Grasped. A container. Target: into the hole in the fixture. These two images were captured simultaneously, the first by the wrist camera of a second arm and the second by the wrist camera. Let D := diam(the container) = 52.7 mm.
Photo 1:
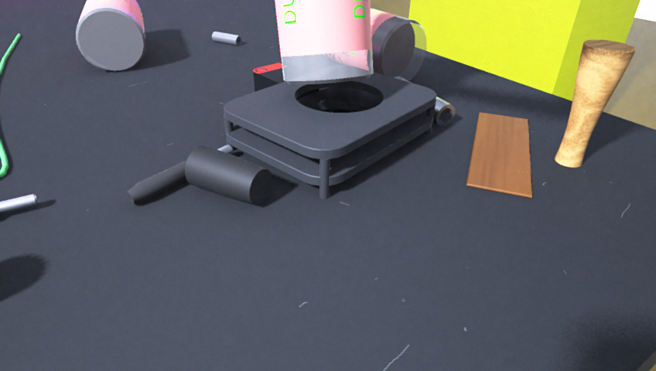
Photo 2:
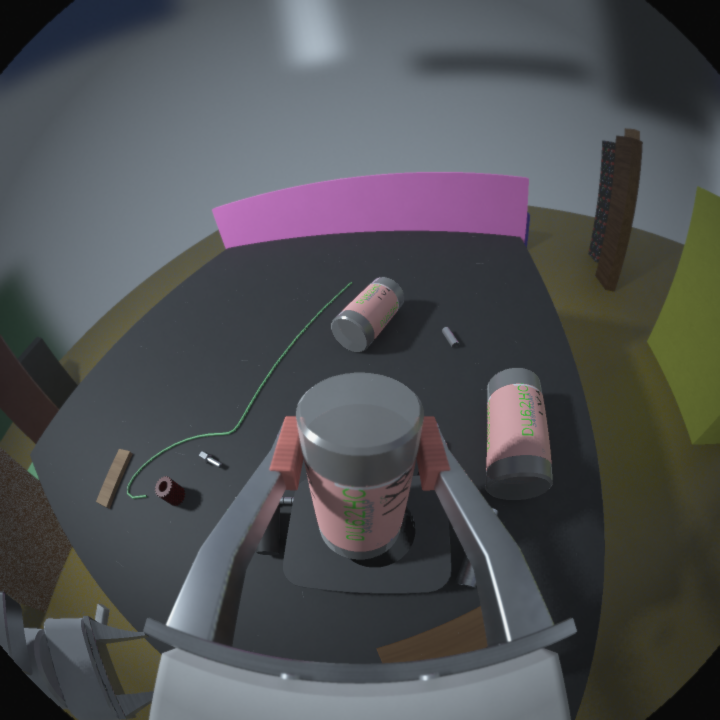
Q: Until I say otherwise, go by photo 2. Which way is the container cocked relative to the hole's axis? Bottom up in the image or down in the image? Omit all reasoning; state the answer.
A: Down
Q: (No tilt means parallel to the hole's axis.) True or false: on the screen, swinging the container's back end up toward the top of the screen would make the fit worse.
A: True
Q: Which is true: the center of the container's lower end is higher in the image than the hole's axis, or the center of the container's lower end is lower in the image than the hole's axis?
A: Higher
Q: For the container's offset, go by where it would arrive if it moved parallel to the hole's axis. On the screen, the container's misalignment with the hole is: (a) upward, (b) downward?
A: (a) upward
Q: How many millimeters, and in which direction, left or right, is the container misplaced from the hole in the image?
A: 9 mm, left
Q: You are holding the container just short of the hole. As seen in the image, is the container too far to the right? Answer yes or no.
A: No
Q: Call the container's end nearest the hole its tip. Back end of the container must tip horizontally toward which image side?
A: Left
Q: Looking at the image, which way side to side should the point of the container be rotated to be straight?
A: Right
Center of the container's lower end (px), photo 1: (328, 79)
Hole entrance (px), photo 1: (339, 95)
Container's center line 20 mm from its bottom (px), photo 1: (326, 44)
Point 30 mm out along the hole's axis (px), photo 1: (340, 45)
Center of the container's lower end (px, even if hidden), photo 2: (360, 524)
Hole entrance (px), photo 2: (375, 530)
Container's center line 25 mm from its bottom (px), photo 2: (360, 505)
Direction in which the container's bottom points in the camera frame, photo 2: [0.00, 0.87, 0.49]
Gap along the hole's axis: 12 mm
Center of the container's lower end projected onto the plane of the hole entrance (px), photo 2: (362, 528)
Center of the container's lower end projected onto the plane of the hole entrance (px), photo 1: (328, 98)
